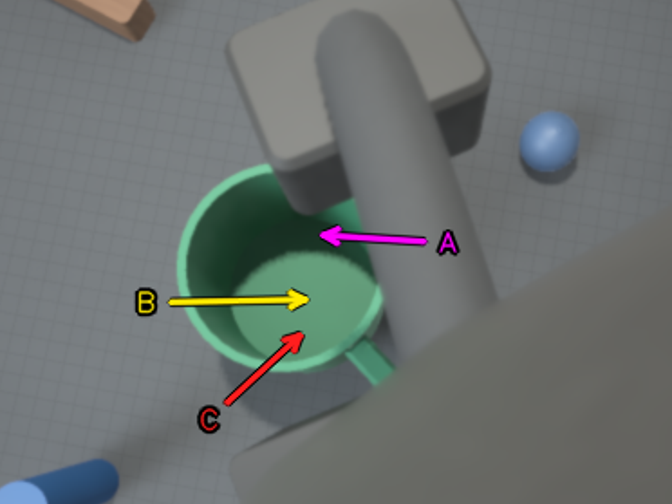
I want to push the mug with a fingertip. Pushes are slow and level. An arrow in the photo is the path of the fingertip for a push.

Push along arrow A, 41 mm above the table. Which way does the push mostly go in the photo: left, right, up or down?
left

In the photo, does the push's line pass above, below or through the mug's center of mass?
Above it

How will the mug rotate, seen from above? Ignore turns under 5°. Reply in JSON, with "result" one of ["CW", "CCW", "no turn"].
{"result": "CCW"}
